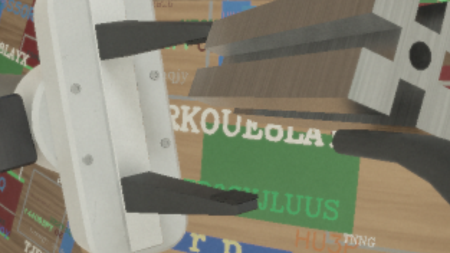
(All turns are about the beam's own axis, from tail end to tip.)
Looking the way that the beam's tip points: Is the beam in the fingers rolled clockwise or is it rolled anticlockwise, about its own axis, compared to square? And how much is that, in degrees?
clockwise, 18 degrees
